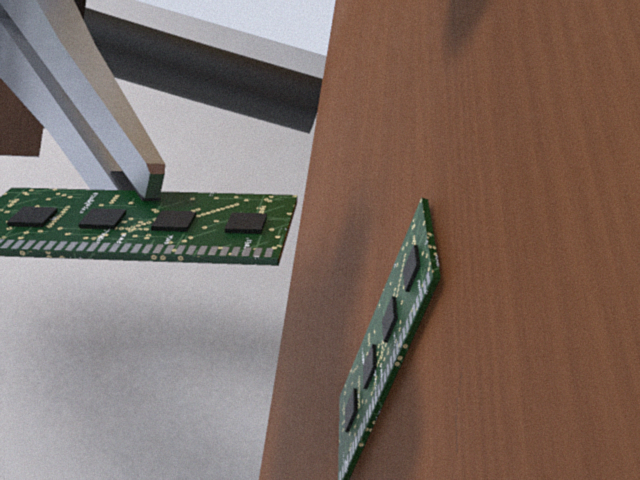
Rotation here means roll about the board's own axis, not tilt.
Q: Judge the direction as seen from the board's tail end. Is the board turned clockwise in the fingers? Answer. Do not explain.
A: Yes

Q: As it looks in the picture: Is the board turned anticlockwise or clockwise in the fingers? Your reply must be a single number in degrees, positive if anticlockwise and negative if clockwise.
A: 17
